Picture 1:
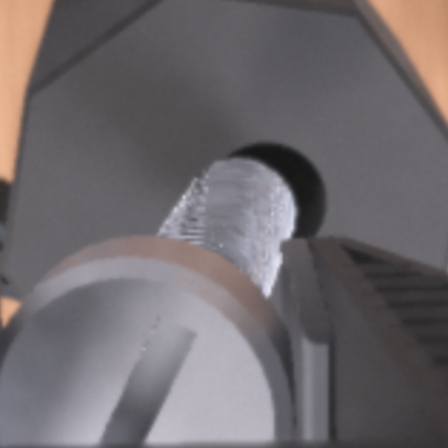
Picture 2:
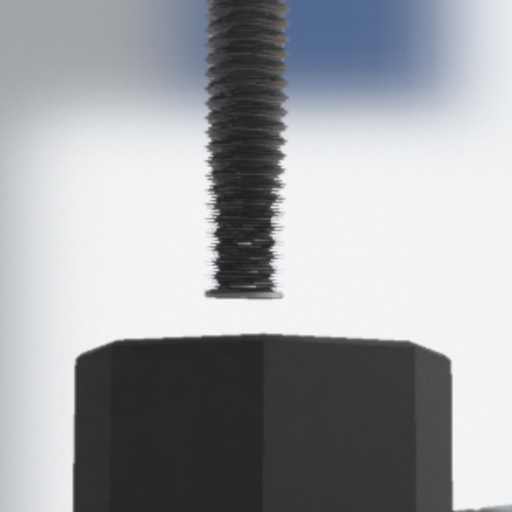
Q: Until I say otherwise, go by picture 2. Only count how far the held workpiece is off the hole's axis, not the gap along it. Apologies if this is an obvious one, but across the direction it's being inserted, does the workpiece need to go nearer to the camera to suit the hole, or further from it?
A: further
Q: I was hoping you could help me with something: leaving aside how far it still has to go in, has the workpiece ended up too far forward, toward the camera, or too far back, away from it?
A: forward
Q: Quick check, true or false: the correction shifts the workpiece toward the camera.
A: False
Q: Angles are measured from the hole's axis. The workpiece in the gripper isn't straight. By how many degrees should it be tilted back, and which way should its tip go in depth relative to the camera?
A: 10°, tip toward the camera
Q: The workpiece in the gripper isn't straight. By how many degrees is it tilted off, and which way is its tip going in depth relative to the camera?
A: 10°, tip away from the camera
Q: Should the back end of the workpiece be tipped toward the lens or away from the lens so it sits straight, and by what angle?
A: Away from the lens, 10°
